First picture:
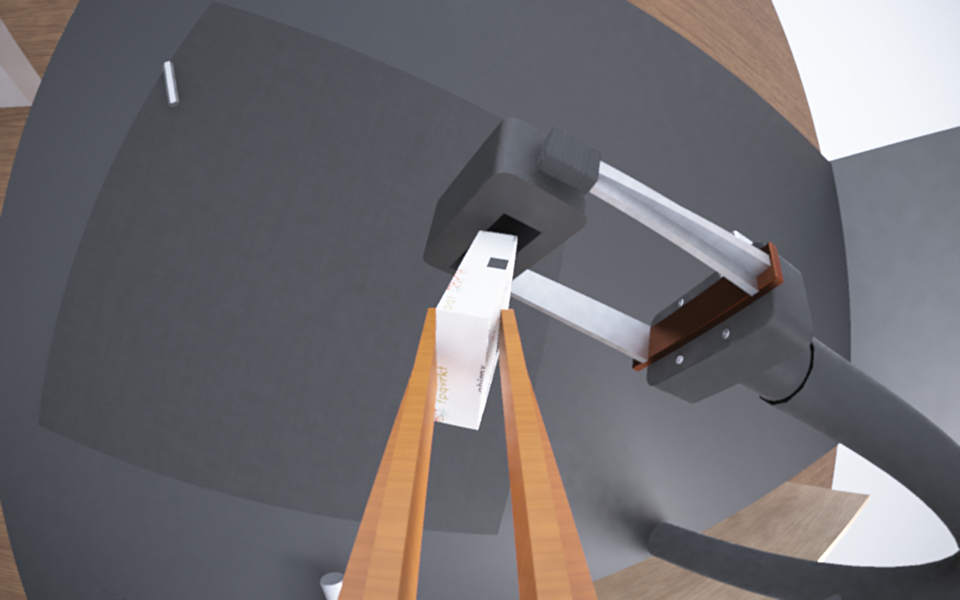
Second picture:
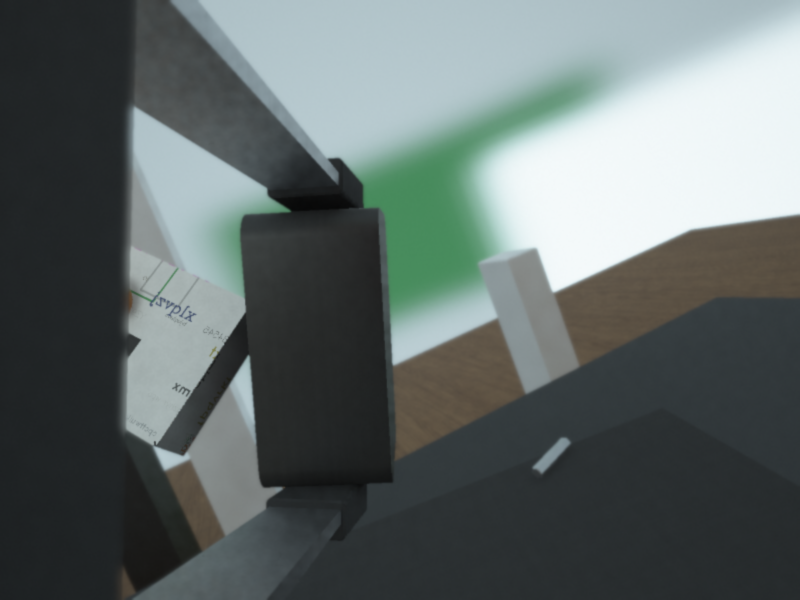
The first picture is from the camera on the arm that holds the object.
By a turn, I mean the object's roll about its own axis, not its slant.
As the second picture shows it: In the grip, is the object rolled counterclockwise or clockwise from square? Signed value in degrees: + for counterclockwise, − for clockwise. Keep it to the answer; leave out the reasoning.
3
